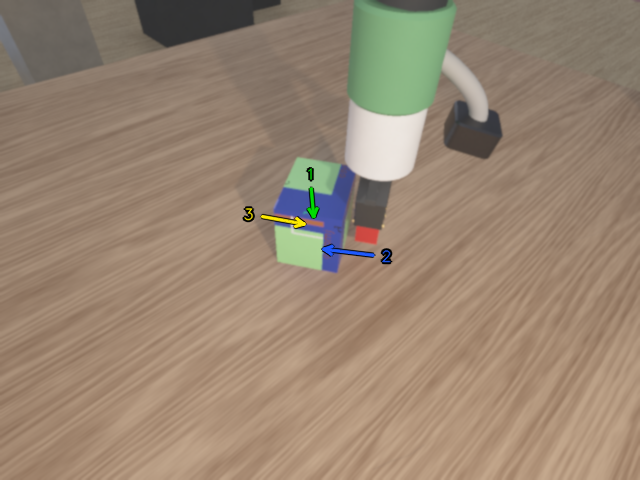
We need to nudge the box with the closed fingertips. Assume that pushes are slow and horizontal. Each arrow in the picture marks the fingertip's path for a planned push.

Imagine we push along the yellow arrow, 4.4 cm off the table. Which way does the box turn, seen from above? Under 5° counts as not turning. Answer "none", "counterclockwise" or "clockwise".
counterclockwise
